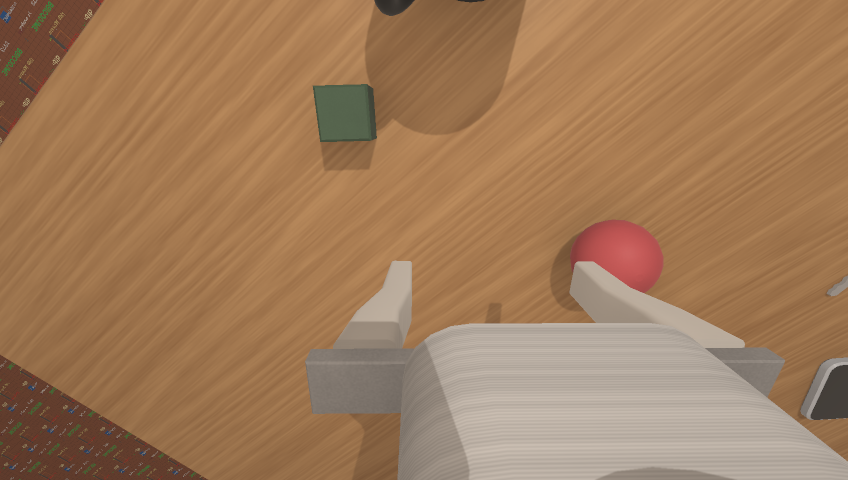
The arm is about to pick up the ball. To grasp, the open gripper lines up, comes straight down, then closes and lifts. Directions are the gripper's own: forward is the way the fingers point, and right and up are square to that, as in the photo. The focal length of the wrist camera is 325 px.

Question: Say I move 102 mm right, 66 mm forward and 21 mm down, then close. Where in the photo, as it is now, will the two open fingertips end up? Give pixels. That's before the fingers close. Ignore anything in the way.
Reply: (564, 261) and (671, 262)

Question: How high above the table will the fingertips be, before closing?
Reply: 32 mm

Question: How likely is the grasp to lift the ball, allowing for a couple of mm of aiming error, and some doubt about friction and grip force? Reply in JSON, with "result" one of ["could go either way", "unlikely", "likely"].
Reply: {"result": "likely"}

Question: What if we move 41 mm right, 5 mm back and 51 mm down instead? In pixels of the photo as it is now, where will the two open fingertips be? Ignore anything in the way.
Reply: (493, 374) and (639, 373)
